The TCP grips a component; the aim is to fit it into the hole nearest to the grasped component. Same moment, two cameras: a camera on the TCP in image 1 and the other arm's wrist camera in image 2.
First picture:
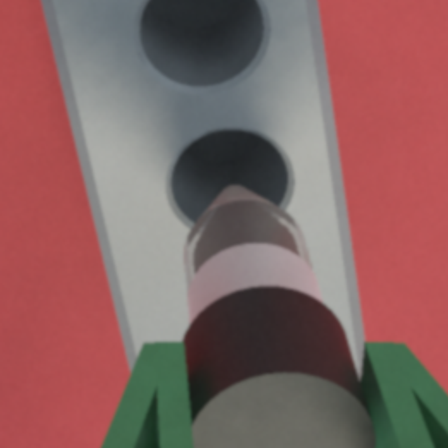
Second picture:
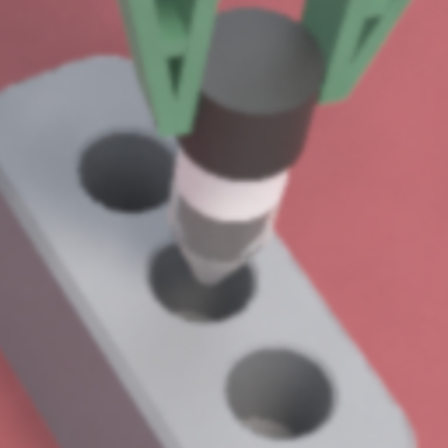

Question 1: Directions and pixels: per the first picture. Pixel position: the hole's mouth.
x=230, y=184
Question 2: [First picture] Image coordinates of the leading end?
x=234, y=197
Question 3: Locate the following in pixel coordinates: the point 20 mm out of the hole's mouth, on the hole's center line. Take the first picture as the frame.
x=248, y=286
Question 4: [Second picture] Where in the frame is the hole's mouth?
x=202, y=276
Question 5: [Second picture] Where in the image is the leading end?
x=208, y=274
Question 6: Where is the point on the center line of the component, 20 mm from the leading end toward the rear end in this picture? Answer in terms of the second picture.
x=230, y=175
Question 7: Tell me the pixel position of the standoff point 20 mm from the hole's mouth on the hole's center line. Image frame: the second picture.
x=222, y=178
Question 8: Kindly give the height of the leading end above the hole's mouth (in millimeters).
1 mm
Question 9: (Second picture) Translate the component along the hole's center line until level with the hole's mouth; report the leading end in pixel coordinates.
x=207, y=280
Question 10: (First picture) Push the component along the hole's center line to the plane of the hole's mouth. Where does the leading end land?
x=233, y=190
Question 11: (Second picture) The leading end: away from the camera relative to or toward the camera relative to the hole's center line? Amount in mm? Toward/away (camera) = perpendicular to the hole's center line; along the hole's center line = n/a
toward, 1 mm
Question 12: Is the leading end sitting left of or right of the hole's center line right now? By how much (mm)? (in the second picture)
right, 1 mm
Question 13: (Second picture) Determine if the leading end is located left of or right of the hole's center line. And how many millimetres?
right, 1 mm
